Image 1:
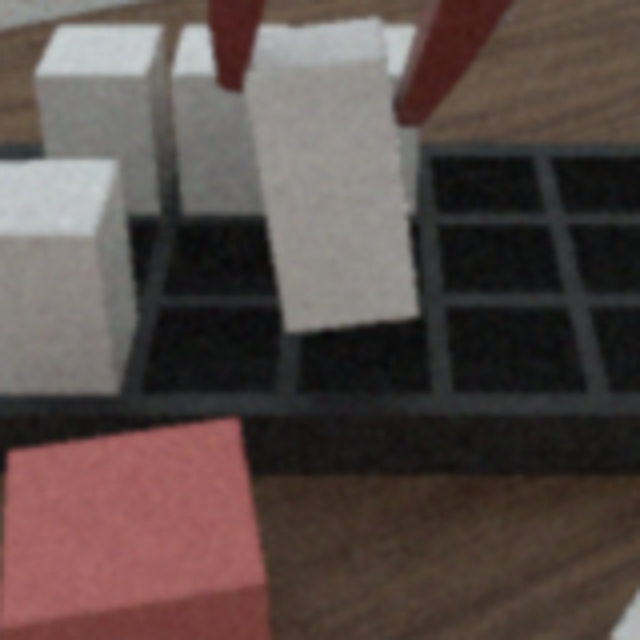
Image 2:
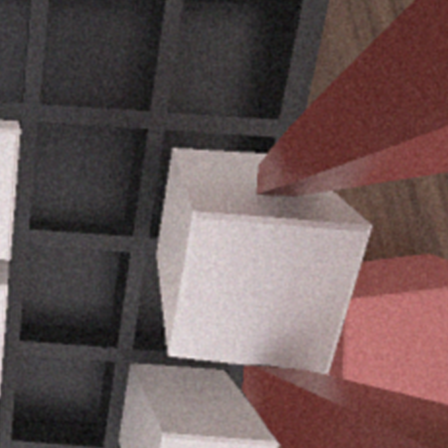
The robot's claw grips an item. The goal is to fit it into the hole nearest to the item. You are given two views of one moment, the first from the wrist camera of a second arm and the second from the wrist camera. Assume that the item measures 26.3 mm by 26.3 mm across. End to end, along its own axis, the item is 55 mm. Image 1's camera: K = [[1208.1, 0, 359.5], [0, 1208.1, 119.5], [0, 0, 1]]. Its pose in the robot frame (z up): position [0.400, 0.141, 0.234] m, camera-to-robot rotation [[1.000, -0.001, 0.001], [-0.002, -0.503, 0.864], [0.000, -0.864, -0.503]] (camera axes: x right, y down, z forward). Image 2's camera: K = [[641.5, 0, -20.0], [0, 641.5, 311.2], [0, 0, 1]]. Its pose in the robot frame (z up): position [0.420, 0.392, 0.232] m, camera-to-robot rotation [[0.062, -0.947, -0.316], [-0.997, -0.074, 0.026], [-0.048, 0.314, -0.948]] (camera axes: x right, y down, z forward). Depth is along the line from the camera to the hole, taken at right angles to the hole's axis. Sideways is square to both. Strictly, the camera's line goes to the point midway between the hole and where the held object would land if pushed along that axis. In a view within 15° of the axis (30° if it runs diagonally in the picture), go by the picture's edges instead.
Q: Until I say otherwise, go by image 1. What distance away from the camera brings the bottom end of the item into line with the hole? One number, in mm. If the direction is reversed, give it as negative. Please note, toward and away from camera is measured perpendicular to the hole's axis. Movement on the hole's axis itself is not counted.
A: -1.1
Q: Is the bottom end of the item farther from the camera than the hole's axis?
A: yes
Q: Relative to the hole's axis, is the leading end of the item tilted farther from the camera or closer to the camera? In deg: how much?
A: closer, 8.8°
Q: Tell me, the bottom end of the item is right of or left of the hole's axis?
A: left
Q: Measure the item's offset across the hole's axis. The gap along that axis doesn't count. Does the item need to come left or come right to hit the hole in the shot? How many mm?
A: Right, 2.5 mm
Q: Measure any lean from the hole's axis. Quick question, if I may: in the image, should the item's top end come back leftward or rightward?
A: It should come back 7.1° rightward.
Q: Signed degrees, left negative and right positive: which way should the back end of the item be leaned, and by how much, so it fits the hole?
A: +7.1°
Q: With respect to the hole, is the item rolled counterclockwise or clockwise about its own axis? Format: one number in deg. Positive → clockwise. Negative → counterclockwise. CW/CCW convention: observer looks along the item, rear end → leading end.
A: -1.3
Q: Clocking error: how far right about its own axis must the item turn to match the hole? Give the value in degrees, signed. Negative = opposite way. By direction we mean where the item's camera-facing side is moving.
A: -1.3
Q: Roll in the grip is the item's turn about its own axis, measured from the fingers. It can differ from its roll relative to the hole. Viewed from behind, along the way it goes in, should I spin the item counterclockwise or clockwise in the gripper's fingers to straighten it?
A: counterclockwise
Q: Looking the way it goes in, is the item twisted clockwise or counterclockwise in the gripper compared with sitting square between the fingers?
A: It's twisted clockwise in the gripper.
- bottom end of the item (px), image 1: (352, 294)
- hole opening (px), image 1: (364, 348)
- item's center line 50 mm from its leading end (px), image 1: (319, 69)
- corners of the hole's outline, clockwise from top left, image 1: (301, 306), (426, 306), (432, 393), (296, 393)
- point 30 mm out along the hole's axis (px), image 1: (364, 233)
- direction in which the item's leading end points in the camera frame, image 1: [0.12, 0.92, 0.36]
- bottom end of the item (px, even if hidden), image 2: (220, 206)
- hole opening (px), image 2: (210, 189)
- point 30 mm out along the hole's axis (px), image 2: (251, 207)
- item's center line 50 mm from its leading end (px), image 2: (257, 285)
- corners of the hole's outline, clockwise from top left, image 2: (164, 129), (275, 137), (254, 245), (148, 238)
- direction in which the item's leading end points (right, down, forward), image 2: [0.20, -0.41, 0.89]
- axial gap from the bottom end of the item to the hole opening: 13.6 mm
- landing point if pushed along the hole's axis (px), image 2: (204, 198)
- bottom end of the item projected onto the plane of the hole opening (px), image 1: (352, 344)
